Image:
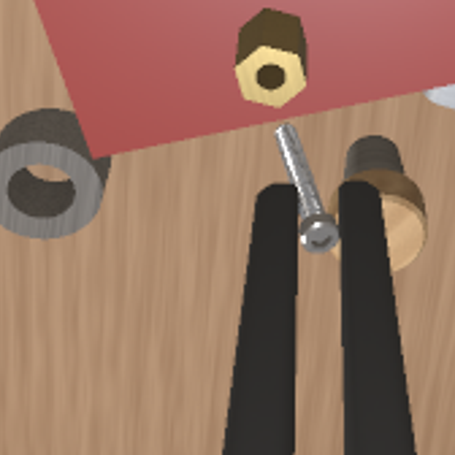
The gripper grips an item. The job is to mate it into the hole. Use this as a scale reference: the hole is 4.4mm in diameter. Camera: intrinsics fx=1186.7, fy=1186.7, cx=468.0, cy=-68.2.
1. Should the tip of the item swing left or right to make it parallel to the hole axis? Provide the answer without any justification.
right
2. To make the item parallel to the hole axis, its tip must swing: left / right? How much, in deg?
right, 12 degrees
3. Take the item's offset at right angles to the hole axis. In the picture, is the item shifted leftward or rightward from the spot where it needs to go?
It's shifted rightward.
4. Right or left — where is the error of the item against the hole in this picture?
Right
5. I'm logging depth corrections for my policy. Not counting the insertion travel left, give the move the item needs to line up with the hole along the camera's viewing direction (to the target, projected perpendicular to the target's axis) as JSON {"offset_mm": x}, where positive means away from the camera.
{"offset_mm": -0.7}
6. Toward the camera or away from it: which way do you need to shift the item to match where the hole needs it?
Toward
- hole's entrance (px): (270, 77)
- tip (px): (285, 132)
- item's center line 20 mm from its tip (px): (317, 227)
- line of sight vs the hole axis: 31 degrees
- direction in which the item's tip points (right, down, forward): [-0.32, -0.42, 0.85]
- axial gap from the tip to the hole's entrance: 12.7 mm
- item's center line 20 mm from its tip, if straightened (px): (281, 228)
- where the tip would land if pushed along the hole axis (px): (287, 81)
